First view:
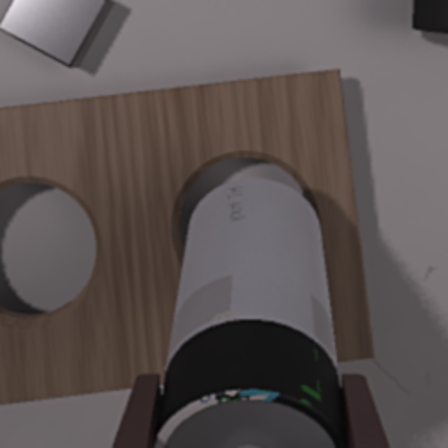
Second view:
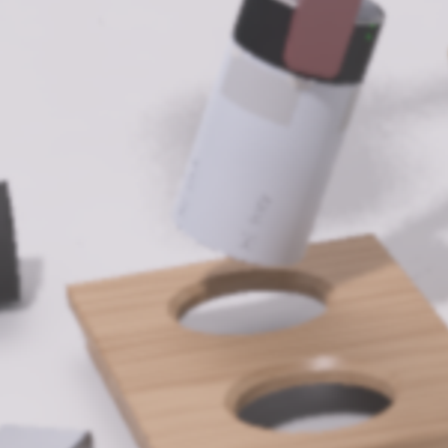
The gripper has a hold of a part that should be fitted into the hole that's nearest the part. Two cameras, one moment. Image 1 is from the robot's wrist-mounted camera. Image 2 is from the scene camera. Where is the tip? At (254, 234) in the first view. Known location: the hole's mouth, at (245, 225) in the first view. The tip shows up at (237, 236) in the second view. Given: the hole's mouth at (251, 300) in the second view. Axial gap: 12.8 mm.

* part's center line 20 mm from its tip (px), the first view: (253, 306)
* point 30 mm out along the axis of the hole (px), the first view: (247, 265)
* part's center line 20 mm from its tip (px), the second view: (269, 140)
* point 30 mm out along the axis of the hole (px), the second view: (236, 152)
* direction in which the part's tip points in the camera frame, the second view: [-0.34, 0.88, 0.34]
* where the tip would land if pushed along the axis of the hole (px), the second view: (244, 298)
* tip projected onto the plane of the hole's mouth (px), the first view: (253, 220)
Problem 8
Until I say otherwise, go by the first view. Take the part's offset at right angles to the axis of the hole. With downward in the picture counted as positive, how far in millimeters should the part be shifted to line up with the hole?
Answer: +1.2 mm
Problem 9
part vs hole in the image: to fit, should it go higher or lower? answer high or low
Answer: low
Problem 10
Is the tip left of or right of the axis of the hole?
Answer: right
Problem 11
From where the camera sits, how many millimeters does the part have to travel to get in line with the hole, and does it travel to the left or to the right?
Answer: 1.6 mm, to the left
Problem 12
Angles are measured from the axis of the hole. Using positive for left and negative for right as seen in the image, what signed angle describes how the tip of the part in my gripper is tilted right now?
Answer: -2°
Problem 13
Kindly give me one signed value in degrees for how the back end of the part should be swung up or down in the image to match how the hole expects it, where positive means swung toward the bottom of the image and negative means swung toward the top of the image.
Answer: -23°
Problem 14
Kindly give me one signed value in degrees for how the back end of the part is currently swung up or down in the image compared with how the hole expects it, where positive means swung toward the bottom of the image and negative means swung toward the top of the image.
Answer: +23°
